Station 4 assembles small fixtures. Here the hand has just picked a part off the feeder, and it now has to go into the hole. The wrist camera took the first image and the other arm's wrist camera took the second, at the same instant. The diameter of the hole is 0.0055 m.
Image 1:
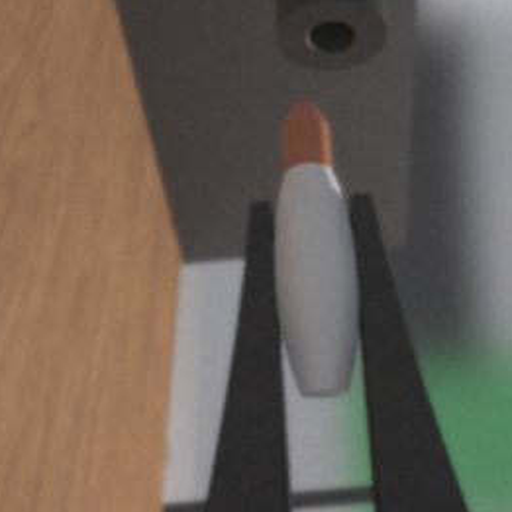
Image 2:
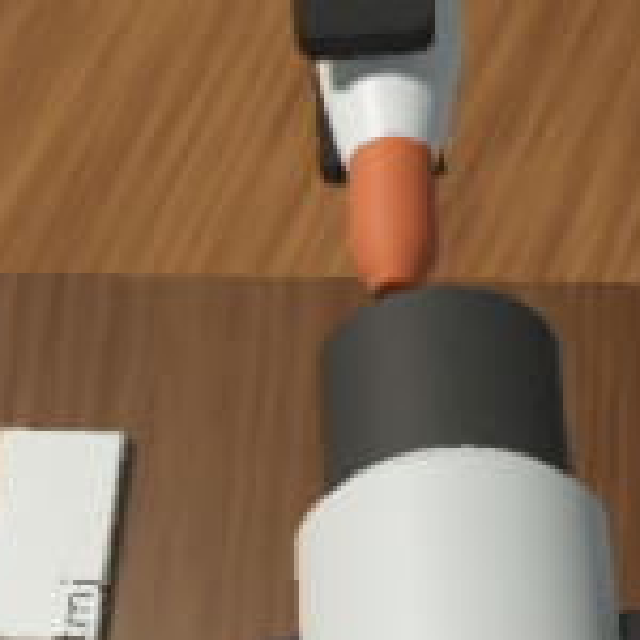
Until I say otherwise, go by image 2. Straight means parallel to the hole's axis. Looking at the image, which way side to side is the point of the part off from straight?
Left

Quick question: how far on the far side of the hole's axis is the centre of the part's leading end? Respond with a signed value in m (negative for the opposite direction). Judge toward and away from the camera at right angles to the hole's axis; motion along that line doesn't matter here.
0.004

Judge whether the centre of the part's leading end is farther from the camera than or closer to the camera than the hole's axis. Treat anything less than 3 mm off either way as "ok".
farther

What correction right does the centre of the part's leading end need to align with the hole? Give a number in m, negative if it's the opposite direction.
0.002

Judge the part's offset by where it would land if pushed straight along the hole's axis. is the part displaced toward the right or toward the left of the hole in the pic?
toward the left

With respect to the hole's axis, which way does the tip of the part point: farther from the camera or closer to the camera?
farther

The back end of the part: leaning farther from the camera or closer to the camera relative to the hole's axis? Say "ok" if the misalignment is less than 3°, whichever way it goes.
ok

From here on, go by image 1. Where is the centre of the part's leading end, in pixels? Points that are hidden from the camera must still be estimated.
(303, 107)

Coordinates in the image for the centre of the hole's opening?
(331, 38)

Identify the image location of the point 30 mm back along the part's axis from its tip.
(322, 360)

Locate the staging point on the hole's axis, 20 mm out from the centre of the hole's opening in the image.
(339, 197)

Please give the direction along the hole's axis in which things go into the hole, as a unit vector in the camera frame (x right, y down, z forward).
[-0.03, -0.96, 0.28]

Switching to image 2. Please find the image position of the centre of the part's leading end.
(395, 293)

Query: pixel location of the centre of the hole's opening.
(437, 365)

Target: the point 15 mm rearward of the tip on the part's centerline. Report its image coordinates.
(388, 77)

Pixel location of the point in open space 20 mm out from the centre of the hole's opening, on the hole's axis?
(414, 69)

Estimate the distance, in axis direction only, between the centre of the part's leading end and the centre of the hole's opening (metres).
0.008 m

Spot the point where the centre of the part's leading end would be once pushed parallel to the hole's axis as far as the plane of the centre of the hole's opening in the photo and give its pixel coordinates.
(403, 408)

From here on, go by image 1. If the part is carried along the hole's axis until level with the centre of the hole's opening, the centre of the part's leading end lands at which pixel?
(301, 50)
